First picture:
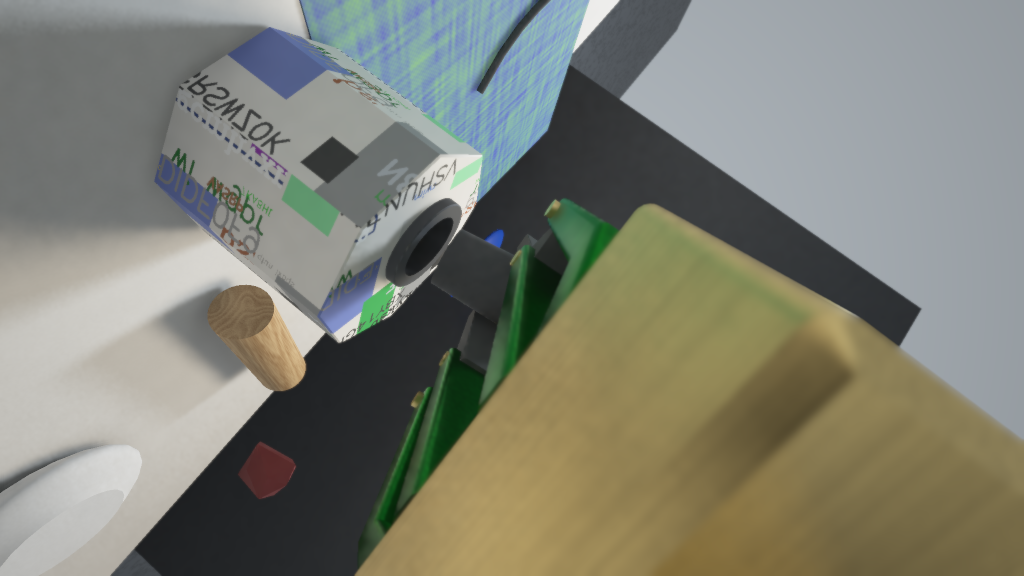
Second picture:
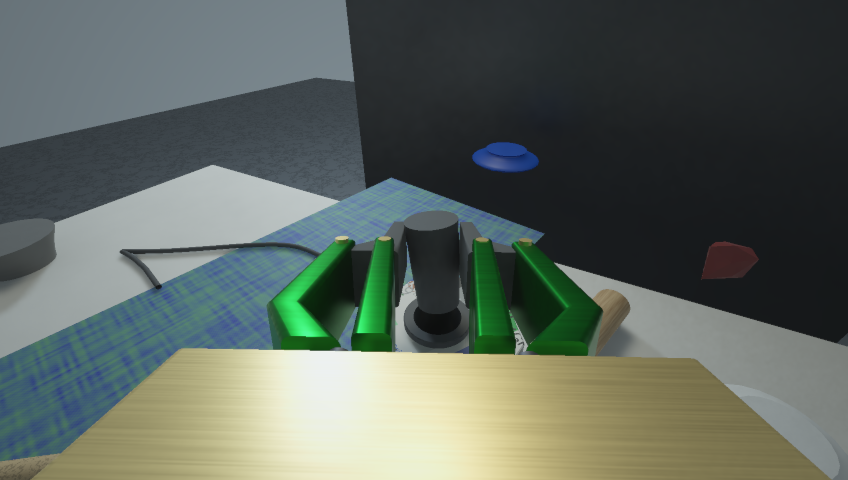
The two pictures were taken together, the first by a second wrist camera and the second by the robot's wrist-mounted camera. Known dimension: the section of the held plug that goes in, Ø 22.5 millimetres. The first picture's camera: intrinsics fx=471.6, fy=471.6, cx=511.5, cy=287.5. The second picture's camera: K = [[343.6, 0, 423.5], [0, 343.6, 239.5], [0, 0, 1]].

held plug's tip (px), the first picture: (446, 256)
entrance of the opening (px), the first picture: (429, 247)
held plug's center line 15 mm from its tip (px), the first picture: (486, 278)
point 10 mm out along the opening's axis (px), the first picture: (454, 266)
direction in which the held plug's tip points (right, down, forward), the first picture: [-0.87, -0.49, -0.03]
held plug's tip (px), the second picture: (438, 301)
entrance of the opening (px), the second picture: (437, 315)
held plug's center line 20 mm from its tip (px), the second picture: (435, 265)
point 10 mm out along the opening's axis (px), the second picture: (437, 300)
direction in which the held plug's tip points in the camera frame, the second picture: [0.09, 0.91, 0.41]
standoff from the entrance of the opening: 0.48 cm
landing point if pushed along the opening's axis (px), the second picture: (438, 308)
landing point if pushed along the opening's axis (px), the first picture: (435, 247)
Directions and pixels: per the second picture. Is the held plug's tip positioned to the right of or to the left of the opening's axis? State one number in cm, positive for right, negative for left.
0.03
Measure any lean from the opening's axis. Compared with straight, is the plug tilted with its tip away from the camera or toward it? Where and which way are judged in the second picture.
It's tilted with its tip toward the camera.
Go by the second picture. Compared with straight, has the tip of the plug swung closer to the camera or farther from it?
closer
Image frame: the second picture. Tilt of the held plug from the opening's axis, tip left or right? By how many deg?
6° right
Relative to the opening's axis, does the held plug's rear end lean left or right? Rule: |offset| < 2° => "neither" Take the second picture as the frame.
left
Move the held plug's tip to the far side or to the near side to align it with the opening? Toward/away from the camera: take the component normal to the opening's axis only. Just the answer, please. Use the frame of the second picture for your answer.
near side
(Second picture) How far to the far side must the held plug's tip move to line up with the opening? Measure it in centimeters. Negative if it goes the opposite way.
-0.49
